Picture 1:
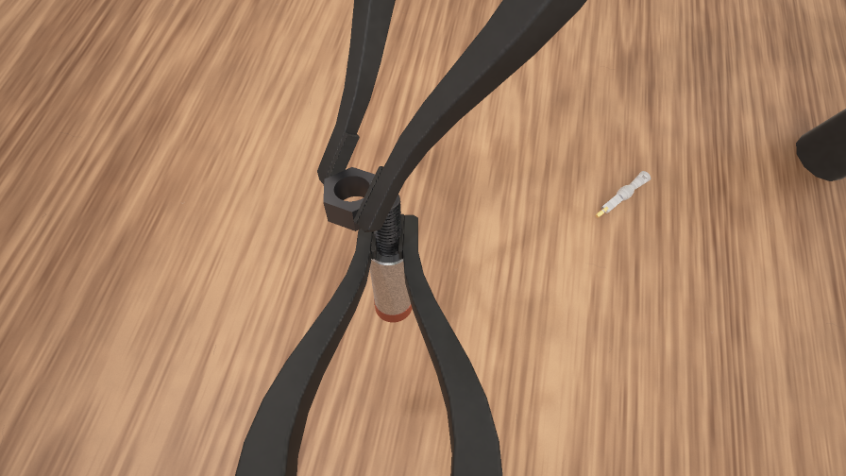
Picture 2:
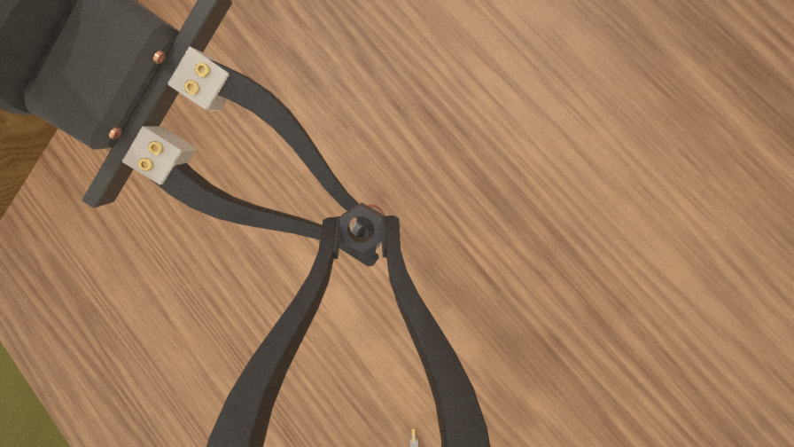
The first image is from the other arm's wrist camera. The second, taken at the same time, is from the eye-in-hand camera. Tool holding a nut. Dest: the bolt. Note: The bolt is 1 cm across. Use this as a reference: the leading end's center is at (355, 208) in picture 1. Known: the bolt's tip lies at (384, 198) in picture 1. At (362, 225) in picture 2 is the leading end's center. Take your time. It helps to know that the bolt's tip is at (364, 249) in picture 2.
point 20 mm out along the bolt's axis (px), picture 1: (380, 148)
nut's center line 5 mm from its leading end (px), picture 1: (353, 196)
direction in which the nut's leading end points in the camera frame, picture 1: [-0.02, 0.63, 0.77]
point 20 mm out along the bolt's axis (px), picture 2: (360, 263)
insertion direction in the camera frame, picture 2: [-0.03, -0.20, 0.98]
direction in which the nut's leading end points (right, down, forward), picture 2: [-0.03, -0.20, 0.98]
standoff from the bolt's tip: 2 mm
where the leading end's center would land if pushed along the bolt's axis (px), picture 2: (362, 223)
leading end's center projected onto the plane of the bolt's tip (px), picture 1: (356, 213)

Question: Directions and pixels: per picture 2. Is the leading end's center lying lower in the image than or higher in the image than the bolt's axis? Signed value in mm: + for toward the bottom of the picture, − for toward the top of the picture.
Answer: -11

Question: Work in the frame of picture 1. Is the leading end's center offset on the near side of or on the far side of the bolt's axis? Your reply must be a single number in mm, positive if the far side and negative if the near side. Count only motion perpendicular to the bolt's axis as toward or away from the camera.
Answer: -5

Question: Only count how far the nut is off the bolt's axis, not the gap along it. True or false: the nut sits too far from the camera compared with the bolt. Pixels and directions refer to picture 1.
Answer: False

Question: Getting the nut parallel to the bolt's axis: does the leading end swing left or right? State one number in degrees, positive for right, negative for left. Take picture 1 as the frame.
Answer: 0

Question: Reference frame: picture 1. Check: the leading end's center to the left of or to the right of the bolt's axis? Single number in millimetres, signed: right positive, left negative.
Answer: -9

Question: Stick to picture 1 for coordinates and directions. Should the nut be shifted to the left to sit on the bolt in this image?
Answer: No
